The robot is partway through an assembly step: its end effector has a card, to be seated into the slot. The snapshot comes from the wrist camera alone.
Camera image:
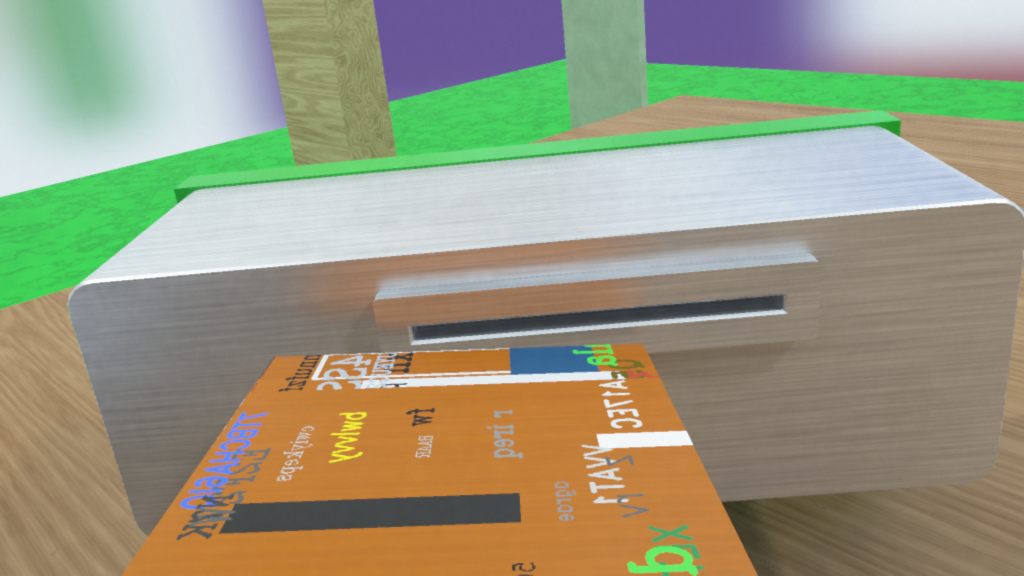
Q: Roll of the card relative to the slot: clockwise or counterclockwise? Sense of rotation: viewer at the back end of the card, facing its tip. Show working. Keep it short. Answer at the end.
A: Across its tip, its midline runs from (284, 358) to (633, 346)
Matched to the slot, that would run from (285, 370) to (632, 334)
So it's rolled about 4° clockwise
Final answer: clockwise
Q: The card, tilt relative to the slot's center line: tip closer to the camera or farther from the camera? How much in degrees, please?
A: farther, 7°
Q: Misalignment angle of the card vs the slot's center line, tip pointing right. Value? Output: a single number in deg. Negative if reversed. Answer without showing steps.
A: -2
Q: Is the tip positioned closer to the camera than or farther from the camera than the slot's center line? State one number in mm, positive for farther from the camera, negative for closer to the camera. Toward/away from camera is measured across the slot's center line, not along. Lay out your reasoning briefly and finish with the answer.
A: Tip at (459, 352), slot at (596, 319)
Gap along the axis ≈ 3.8 mm
Pushed straight in, it lands at (460, 341)
Its miss has a component of 20.9 px farther from the camera
Scale that way ≈ 6.04 px/mm
Offset = 20.9 / 6.04 = 3.5 mm
Final answer: 3.5
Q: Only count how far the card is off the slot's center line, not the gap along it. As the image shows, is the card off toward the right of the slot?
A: No
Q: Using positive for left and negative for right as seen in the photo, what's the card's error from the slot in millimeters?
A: +20.3 mm
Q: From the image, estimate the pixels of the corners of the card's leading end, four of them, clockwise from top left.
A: (283, 355), (633, 343), (633, 349), (284, 361)
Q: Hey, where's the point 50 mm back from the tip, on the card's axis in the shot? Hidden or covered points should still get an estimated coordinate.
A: (438, 535)
